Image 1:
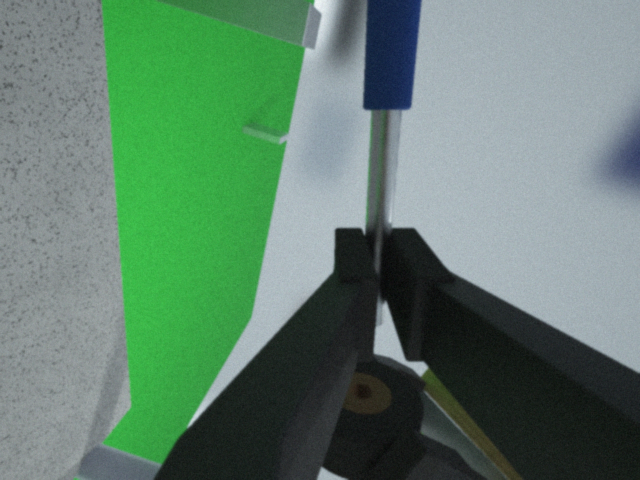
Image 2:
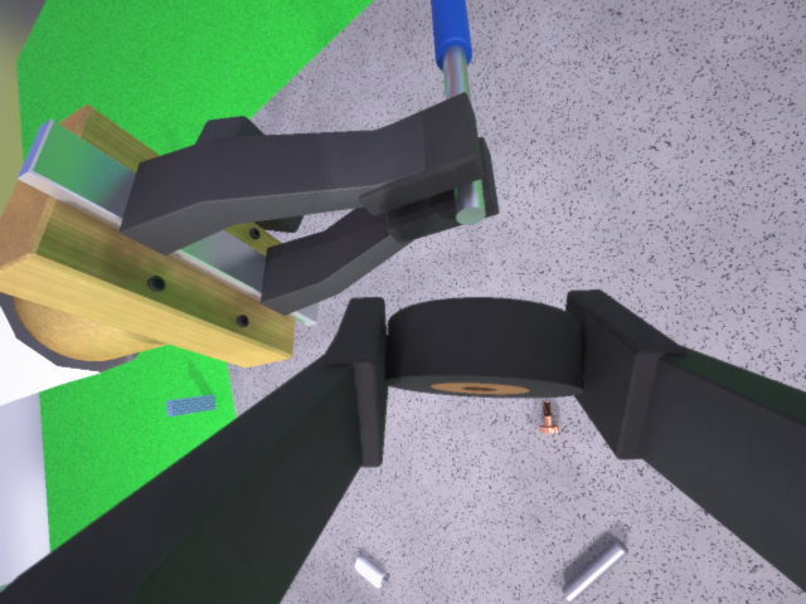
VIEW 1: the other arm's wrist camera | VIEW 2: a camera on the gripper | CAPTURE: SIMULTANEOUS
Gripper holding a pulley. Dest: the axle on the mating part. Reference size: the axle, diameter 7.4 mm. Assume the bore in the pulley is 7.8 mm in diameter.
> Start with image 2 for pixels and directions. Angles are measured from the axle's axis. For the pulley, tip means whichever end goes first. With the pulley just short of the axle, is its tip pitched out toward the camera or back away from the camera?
Out toward the camera

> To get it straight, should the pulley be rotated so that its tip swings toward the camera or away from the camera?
Away from the camera

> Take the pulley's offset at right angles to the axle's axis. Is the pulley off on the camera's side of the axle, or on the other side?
the other side

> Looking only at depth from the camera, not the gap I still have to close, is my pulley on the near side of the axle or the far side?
It's on the far side.

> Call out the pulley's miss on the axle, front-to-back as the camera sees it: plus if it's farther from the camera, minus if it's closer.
+2.5 mm

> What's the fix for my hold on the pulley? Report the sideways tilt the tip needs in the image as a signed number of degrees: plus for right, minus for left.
-6.5°
